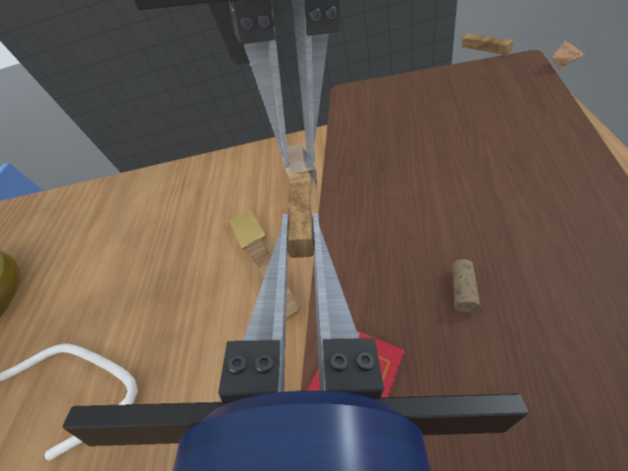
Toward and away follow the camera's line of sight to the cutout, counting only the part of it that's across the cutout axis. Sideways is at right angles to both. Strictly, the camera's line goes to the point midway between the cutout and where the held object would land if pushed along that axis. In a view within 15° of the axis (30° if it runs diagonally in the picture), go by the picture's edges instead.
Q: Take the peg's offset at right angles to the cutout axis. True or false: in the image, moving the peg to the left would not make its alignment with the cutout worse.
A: False

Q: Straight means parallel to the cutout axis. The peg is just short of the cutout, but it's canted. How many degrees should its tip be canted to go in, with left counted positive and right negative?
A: +13.7°

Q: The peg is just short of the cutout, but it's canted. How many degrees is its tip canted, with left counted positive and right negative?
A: -13.7°

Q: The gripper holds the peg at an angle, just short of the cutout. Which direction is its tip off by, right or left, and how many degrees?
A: Right, 13.7 degrees

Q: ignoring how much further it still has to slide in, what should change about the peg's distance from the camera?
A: make it farther
